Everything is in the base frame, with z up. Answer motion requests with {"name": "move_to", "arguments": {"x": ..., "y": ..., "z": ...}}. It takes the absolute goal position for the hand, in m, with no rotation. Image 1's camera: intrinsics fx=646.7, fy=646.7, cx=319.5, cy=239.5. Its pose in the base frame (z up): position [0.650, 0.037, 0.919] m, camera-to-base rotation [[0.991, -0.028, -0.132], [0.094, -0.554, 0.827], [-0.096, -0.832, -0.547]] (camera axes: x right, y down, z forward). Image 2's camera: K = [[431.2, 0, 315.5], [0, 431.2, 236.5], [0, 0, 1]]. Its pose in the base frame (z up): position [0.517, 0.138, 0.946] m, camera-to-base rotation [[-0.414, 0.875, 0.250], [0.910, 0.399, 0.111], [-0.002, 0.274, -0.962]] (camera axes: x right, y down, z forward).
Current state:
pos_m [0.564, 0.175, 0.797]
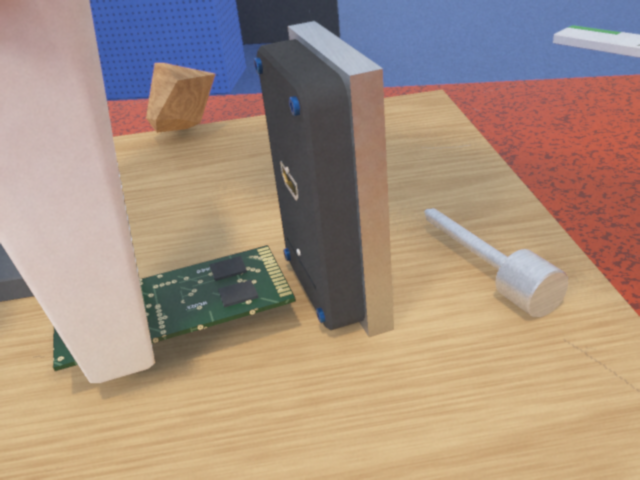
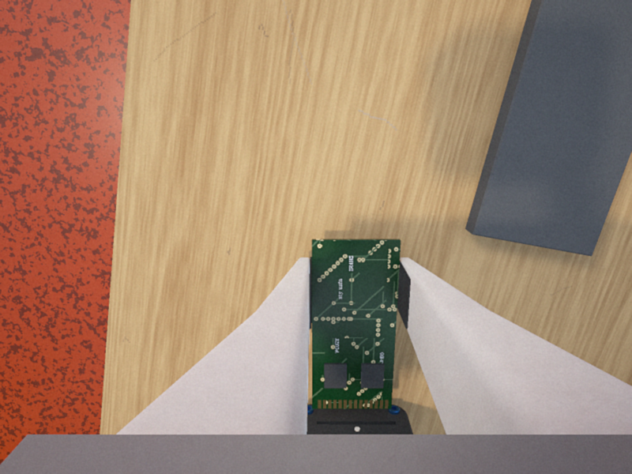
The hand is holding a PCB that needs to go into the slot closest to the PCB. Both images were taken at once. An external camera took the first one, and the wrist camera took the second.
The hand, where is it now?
[0.564, 0.175, 0.797]
